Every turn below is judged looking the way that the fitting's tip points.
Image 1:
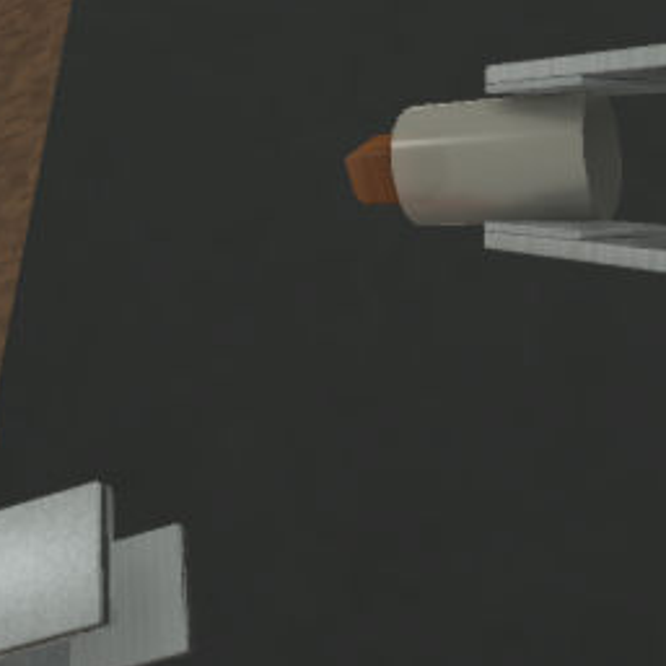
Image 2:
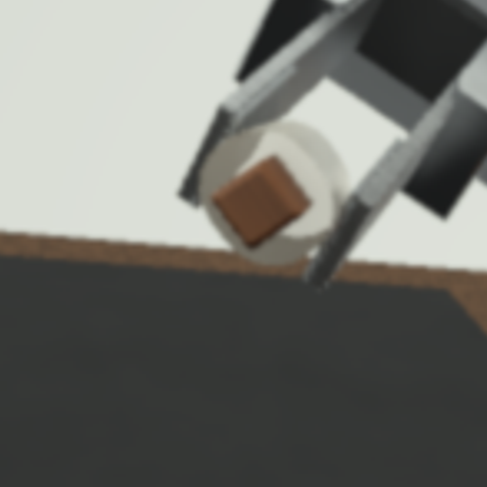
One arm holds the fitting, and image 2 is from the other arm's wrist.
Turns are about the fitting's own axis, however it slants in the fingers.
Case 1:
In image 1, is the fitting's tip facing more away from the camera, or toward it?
away
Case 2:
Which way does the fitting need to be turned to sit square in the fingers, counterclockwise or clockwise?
clockwise
